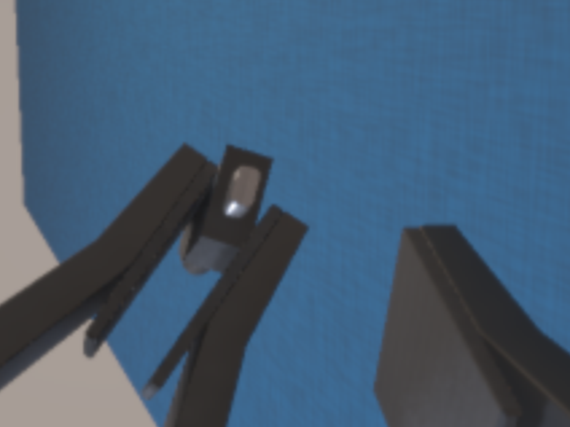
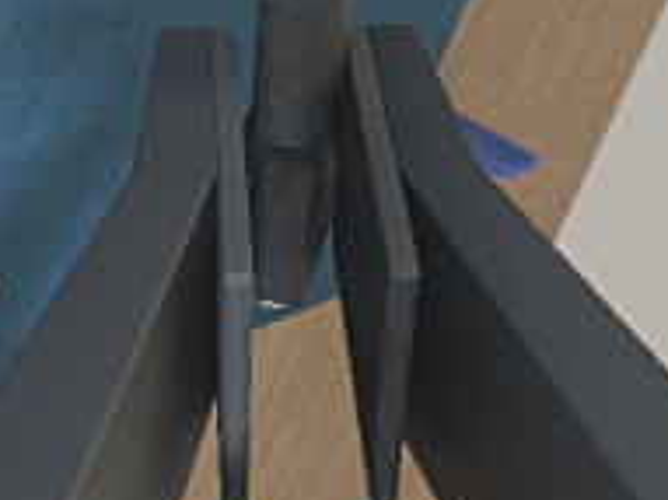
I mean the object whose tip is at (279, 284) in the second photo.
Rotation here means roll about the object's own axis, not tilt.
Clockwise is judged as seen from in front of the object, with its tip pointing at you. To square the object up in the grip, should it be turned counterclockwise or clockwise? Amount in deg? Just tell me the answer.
19 degrees clockwise
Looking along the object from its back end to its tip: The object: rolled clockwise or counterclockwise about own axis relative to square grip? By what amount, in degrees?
19 degrees clockwise
